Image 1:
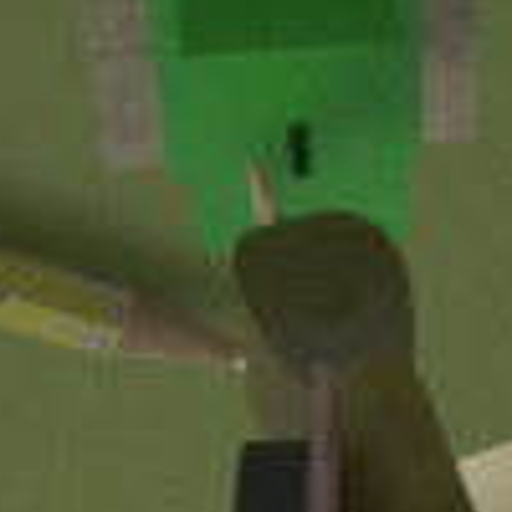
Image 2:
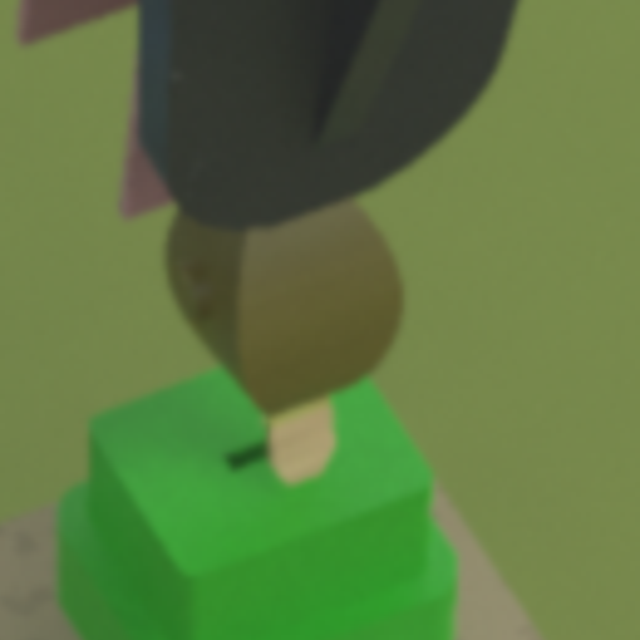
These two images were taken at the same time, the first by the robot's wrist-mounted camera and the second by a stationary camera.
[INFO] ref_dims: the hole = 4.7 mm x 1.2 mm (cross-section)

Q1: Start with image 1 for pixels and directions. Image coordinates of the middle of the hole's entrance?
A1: (299, 151)
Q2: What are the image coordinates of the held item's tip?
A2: (252, 173)
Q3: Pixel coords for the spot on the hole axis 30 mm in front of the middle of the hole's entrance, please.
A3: (340, 499)
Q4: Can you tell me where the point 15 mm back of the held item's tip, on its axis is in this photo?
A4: (320, 326)
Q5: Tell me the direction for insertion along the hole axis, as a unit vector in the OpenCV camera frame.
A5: [-0.12, -0.74, 0.66]
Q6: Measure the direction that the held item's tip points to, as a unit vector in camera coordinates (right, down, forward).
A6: [-0.34, -0.70, 0.63]
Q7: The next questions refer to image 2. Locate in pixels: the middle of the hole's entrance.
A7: (260, 450)
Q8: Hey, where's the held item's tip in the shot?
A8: (303, 477)
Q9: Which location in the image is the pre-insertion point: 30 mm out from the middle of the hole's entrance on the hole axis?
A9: (272, 139)
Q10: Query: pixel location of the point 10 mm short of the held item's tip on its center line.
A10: (291, 354)
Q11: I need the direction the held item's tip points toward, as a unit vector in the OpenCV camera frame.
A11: [0.06, 0.74, 0.67]
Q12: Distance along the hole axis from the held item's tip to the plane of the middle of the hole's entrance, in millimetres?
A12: 0.2 mm
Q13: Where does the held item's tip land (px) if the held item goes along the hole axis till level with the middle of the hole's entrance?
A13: (303, 479)
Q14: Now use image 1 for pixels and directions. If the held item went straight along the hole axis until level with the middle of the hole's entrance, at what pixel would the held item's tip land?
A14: (252, 170)
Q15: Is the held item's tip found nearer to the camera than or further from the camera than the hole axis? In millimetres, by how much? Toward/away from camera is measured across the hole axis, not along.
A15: 1.3 mm further
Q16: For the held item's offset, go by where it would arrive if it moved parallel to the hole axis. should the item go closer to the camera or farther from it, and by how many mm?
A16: closer to the camera, 1.3 mm
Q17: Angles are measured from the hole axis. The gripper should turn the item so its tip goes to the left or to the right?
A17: So the tip goes to the right.
